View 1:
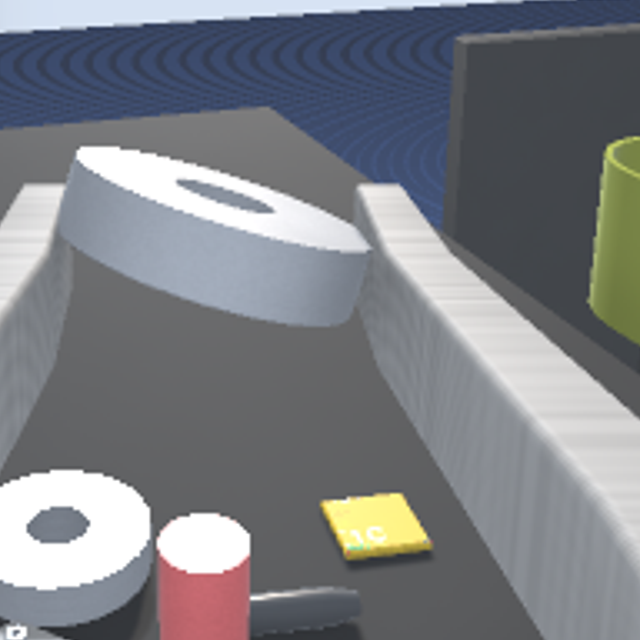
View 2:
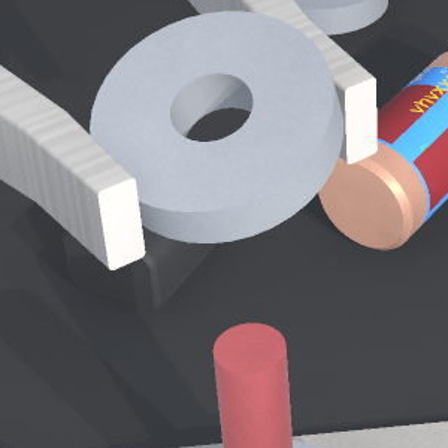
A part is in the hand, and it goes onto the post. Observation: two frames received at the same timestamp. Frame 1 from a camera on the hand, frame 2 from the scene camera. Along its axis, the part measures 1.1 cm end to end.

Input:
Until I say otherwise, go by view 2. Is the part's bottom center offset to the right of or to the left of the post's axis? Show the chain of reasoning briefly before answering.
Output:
Bottom at (224, 140), post at (249, 348)
Gap along the axis ≈ 52.5 mm
Pushed straight on, it lands at (242, 337)
Its miss has a component of 6.3 px left
Scale that way ≈ 4.7 px/mm
Offset = 6.3 / 4.7 = 1.3 mm
Answer: left
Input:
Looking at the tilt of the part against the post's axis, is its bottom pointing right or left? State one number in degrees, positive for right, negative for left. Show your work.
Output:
Bottom at (224, 140)
10 mm back along its center line: (213, 110)
If it were straight, that would be at (221, 98)
The difference has a component of 9.2 px left
At about 5.28 px/mm, that's 9.2 / 5.28 = 1.7 mm
Its top leans asin(1.7 / 10) = 10° that way, so its bottom points right
Answer: 10
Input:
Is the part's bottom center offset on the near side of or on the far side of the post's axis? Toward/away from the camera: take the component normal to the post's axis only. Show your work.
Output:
View 2: bottom at (224, 140), post at (249, 348)
View 1: bottom at (202, 265), post at (204, 542)
Let g be the gap along the axis, d the offset away from view 2's camera, and s the offset to the right in view 2
s ≈ -1.3 mm
In view 2 it looks 40.5 mm out along the axis: 0.72 g + 0.69 d = 40.5
In view 1 it looks 39.8 mm out along the axis: 0.8 g - 0.53 d + 0.28 s = 39.8
Solving: g = 52.7 mm, d = 3.7 mm
Answer: far side
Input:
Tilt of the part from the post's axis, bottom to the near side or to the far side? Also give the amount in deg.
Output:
17 deg to the far side
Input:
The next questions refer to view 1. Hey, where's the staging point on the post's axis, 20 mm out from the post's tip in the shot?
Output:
(205, 438)
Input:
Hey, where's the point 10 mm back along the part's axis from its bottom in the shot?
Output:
(222, 203)
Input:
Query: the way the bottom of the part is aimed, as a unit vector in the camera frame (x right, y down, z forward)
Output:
[-0.29, 0.95, 0.09]
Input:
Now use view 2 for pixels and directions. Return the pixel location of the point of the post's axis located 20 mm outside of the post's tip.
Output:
(243, 277)
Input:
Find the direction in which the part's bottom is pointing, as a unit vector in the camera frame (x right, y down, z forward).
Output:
[0.12, 0.58, 0.81]
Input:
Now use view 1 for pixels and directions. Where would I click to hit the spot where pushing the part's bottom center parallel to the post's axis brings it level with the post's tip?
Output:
(201, 557)
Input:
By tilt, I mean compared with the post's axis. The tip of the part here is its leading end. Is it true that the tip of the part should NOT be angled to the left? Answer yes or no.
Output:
yes
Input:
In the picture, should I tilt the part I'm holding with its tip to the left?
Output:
No
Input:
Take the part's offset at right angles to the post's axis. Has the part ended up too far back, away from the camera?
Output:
No
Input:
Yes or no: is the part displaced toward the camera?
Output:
Yes
